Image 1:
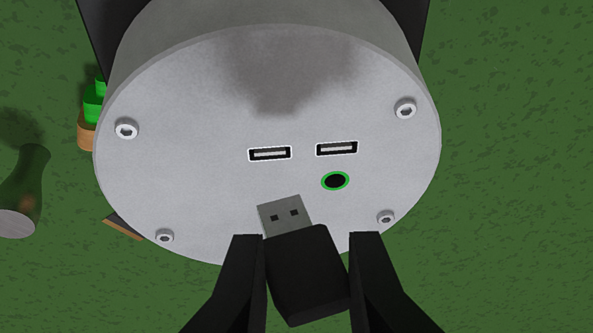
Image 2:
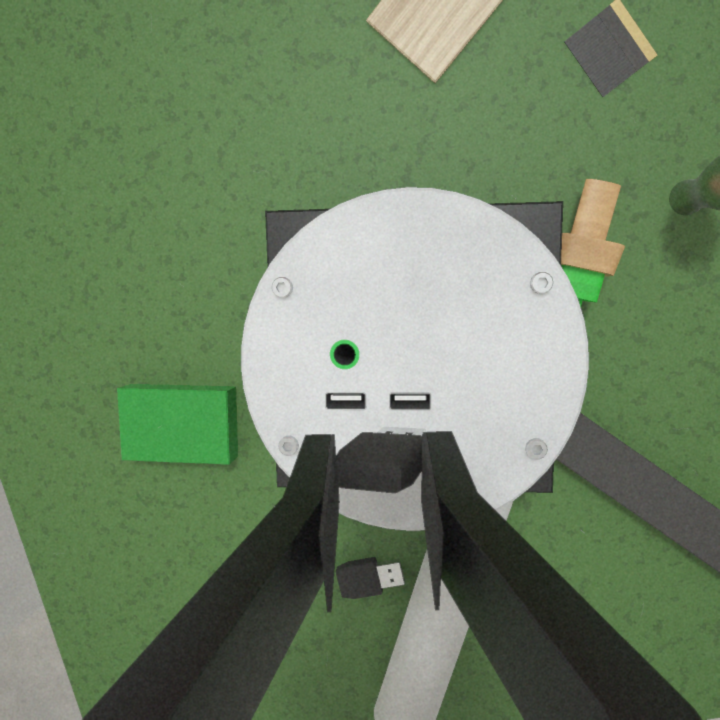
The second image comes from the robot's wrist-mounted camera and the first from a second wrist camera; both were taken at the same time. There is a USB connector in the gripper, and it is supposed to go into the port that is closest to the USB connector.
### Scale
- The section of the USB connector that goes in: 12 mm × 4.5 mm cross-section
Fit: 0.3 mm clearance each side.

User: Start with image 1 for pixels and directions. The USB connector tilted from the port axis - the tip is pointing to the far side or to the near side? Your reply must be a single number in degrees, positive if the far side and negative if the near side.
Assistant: 0

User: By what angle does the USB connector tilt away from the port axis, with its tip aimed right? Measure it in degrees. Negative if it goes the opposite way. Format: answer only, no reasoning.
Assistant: -13

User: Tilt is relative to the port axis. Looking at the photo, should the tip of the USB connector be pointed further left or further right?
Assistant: It should be pointed further right.

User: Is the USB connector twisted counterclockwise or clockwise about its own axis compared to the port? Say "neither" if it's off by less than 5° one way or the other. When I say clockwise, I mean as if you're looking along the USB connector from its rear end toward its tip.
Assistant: neither

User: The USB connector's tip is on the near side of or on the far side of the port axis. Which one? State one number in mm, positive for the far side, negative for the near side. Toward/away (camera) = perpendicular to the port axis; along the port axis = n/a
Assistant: -4.4
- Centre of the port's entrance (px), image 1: x=269, y=153
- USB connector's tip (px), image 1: x=278, y=204
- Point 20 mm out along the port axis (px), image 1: x=273, y=204
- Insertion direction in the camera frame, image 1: [-0.09, -0.72, 0.68]
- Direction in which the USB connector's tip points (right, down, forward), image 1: [-0.31, -0.69, 0.65]
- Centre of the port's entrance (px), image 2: x=410, y=401
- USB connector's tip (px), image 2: x=404, y=435
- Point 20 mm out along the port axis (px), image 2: x=409, y=416
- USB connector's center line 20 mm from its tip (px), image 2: x=383, y=457
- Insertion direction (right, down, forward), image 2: [0.09, -0.14, 0.99]
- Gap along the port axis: 23.6 mm
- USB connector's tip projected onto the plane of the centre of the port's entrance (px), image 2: x=406, y=414
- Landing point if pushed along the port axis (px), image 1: x=273, y=142
